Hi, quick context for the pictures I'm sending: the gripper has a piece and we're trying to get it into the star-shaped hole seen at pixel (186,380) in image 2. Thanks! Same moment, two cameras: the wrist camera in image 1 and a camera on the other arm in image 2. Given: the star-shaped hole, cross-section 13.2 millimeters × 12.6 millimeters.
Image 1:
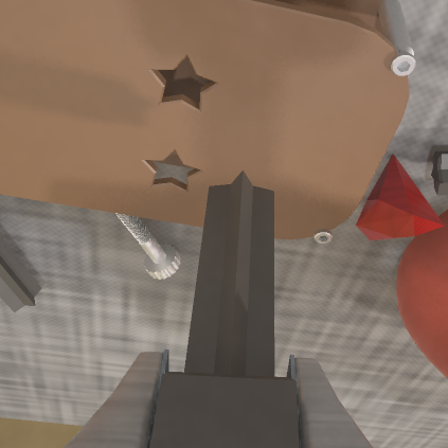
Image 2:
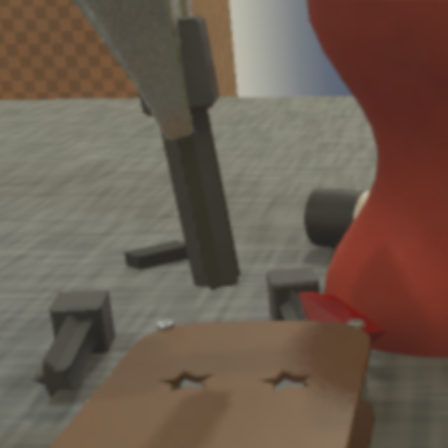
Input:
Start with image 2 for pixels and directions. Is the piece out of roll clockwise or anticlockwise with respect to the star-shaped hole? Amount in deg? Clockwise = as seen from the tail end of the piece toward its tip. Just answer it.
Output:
anticlockwise, 7°
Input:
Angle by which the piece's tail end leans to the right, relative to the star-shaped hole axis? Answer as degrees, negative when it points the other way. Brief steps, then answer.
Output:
Tip at (220, 284)
30 mm back along its center line: (195, 165)
If it were straight, that would be at (207, 164)
The difference has a component of 12.2 px to the left
At about 4.21 px/mm, that's 12.2 / 4.21 = 2.9 mm
Its tail end leans asin(2.9 / 30) = 6° that way, so its tip points to the right
Answer: -6
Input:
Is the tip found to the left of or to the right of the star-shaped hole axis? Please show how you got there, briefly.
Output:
Tip at (220, 284), star-shaped hole at (186, 380)
Gap along the axis ≈ 20.3 mm
Pushed straight in, it lands at (227, 359)
Its miss has a component of 43.1 px to the right
Scale that way ≈ 3.99 px/mm
Offset = 43.1 / 3.99 = 10.8 mm
Answer: right
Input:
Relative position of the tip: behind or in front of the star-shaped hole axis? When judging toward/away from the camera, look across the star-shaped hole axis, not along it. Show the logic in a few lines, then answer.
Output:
Image 2: tip at (220, 284), star-shaped hole at (186, 380)
Image 1: tip at (241, 193), star-shaped hole at (183, 86)
Let g be the gap along the axis, d the offset away from image 2's camera, and s the offset to the right in image 2
s ≈ 10.8 mm
In image 2 it looks 23.3 mm out along the axis: 0.94 g + 0.35 d - 0.01 s = 23.3
In image 1 it looks 15.3 mm across the axis (right is positive): 0.95 d + 0.32 s = 15.3
Solving: g = 20.3 mm, d = 12.5 mm
Answer: behind
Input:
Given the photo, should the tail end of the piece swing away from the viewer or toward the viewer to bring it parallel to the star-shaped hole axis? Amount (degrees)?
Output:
toward, 2°
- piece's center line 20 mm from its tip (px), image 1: (236, 271)
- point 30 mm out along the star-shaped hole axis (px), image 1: (158, 190)
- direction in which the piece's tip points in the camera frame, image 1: [0.00, -0.66, 0.75]
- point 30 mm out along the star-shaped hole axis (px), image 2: (172, 263)
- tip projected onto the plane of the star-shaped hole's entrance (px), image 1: (247, 126)
